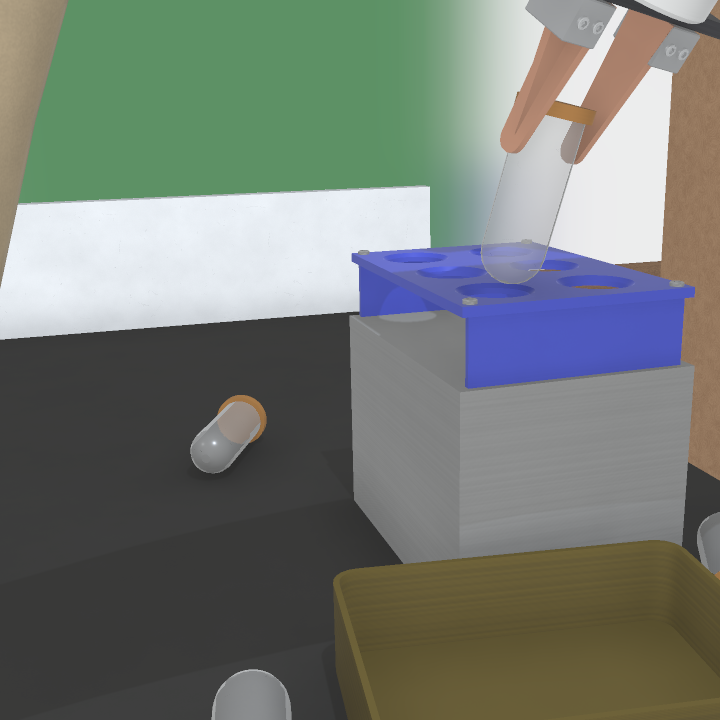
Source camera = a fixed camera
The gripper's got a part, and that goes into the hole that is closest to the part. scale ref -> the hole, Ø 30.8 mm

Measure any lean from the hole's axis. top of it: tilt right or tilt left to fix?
left

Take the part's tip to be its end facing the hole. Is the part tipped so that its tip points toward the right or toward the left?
Its tip points toward the left.

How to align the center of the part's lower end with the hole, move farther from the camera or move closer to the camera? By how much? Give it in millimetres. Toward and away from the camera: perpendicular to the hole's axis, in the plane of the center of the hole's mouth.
Unclear from this view: somewhere between 13.0 mm closer and 3.0 mm closer. I'd look again from closer, or from another side.

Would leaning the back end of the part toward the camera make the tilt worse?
Yes

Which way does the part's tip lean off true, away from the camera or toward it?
Away
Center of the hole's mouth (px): (494, 290)
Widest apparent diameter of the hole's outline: 71 px
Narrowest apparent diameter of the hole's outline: 13 px
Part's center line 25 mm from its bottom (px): (520, 227)
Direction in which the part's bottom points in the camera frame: [-0.23, 0.92, 0.31]
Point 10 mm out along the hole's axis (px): (495, 267)
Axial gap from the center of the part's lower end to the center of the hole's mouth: 2.6 mm
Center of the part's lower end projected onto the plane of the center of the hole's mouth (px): (504, 287)
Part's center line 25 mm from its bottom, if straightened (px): (505, 225)
